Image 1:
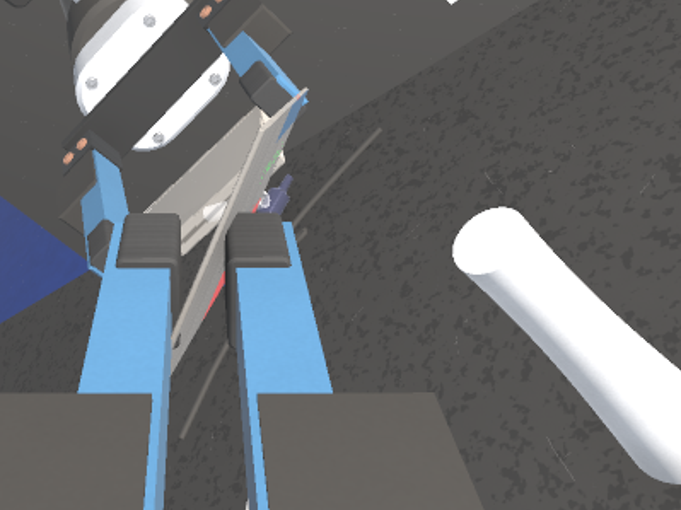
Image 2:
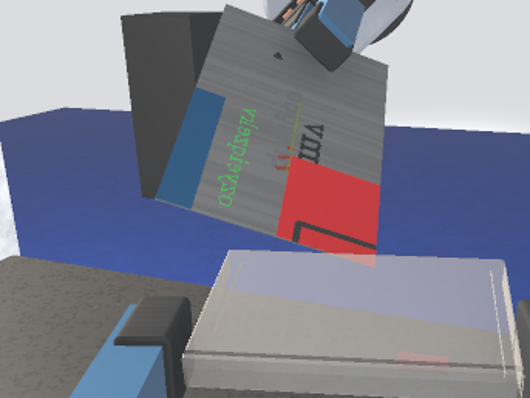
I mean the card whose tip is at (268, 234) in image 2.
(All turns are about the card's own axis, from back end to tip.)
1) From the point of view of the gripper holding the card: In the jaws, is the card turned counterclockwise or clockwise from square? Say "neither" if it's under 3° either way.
Clockwise
